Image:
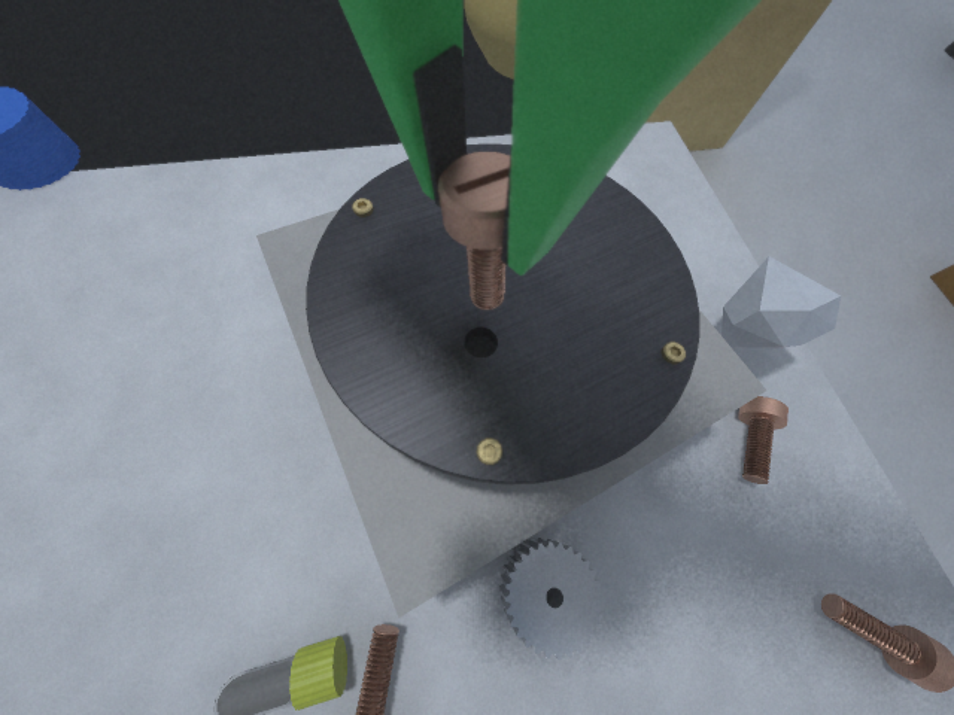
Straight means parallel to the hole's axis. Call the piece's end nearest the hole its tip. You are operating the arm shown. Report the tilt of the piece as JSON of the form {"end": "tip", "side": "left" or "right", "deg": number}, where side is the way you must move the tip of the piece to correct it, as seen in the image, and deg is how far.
{"end": "tip", "side": "left", "deg": 5}
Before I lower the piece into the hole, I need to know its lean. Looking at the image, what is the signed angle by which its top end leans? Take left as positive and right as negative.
5°
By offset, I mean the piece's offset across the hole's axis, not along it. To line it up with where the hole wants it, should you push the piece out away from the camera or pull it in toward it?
Pull in
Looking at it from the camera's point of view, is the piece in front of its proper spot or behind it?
behind
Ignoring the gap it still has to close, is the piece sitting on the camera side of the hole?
No
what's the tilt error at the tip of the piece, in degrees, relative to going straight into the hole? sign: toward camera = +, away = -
+2°
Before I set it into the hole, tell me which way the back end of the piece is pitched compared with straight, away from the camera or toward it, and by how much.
Away from the camera by 2°
